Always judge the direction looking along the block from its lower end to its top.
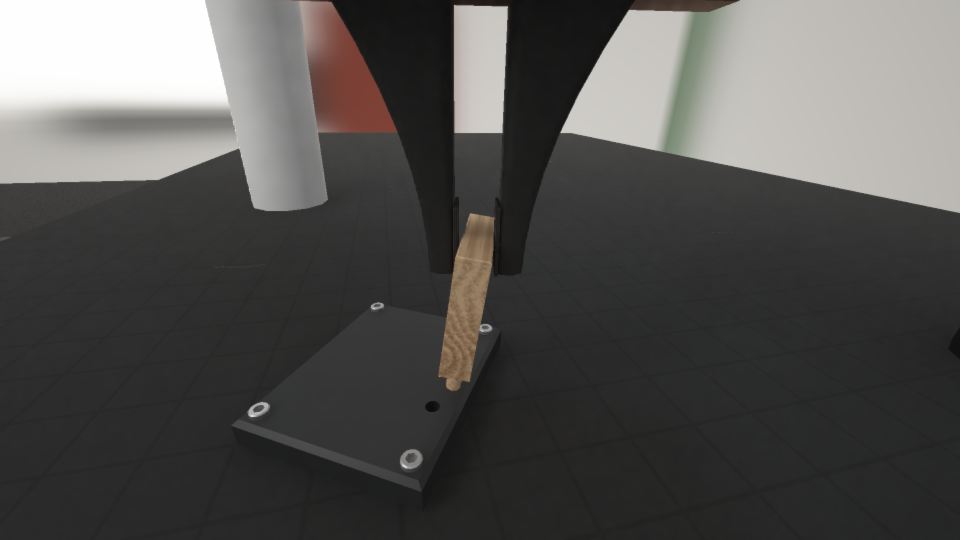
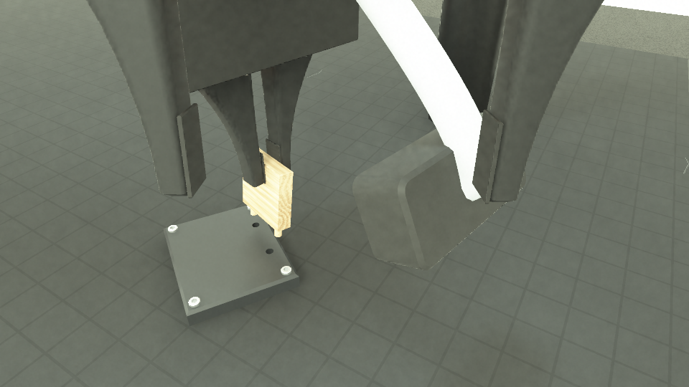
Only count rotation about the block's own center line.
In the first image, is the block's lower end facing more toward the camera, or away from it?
Away
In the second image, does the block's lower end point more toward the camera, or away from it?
Away
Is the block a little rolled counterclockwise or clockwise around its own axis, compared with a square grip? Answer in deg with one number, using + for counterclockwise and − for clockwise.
4
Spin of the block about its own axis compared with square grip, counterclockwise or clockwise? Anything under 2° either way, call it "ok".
Counterclockwise
